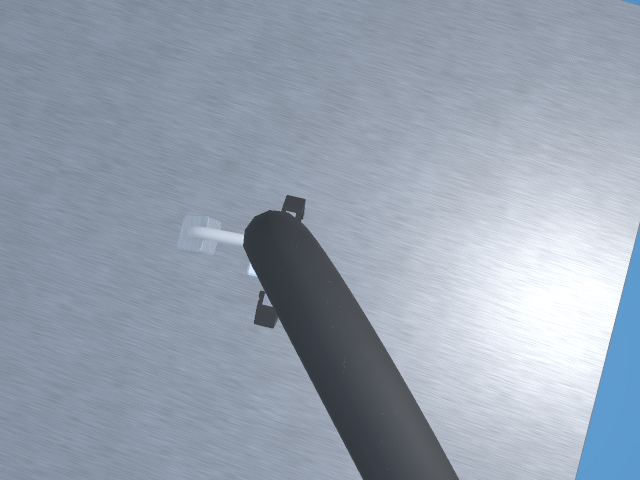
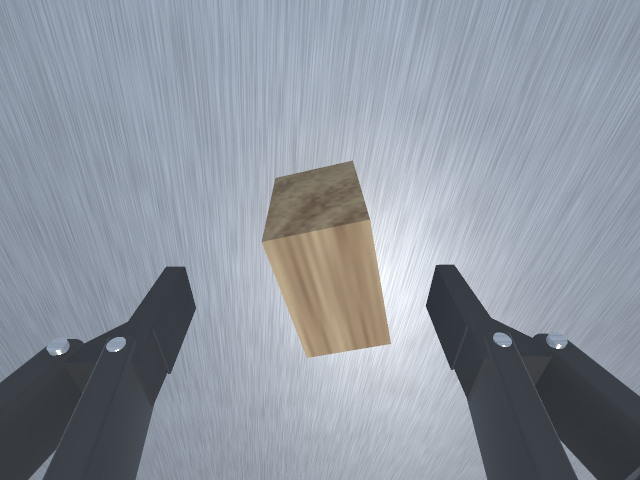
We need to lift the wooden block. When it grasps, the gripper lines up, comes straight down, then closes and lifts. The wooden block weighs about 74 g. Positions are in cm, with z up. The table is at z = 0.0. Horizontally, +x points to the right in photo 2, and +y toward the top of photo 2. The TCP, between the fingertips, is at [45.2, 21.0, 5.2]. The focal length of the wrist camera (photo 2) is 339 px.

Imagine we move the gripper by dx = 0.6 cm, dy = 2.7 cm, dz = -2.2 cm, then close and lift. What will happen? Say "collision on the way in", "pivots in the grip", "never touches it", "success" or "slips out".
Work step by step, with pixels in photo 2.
Open fingertips: [209, 195] and [442, 195]
Their height above the table: 3.0 cm
Way in: clear.
The fingers overlap it by 2.4 cm from their tips.
Width at the pads: 3.8 cm
Once gripped, the pads press on it about 5° from head-on.
Weight: about 74 g
Center of mass: [330, 256], 2.9 cm horizontally from the middle of where it's gripped
The pads can hold that.
Answer: success

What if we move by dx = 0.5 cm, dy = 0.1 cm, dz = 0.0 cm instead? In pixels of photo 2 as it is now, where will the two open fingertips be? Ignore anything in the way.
[203, 286] and [442, 284]

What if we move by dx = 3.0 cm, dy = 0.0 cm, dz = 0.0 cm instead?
[272, 286] and [509, 284]

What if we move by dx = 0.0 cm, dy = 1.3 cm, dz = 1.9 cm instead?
[163, 297] and [455, 294]

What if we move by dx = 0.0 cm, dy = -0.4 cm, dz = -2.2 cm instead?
[208, 260] and [413, 259]

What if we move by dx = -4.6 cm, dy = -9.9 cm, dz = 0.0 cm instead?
[143, 430] and [312, 426]

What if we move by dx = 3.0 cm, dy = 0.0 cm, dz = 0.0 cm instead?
[271, 286] and [508, 284]
